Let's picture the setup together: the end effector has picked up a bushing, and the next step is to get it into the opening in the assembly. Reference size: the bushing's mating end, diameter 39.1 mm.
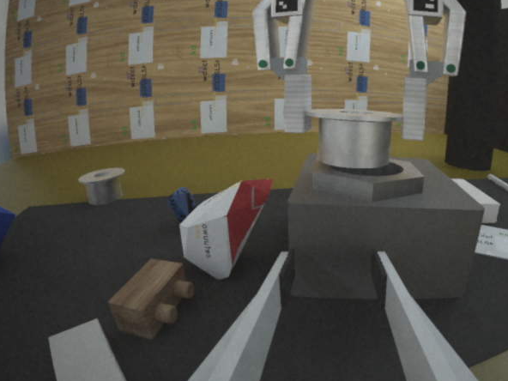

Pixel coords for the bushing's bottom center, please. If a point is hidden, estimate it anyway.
(353,159)

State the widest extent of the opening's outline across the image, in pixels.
74 px

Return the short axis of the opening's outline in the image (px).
17 px

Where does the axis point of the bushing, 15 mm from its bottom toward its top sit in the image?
(354,132)

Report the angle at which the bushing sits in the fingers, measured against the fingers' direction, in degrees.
2°

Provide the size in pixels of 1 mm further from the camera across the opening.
0.4

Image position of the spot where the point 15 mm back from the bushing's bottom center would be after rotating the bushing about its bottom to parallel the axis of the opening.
(354,132)

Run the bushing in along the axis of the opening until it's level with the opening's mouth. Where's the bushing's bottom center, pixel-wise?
(353,164)

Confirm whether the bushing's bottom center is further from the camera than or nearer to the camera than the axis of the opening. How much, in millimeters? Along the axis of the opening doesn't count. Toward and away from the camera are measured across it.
Can't tell exactly from this view: probably between 5 mm nearer and 6 mm further. I'd look again from closer, or from another side.
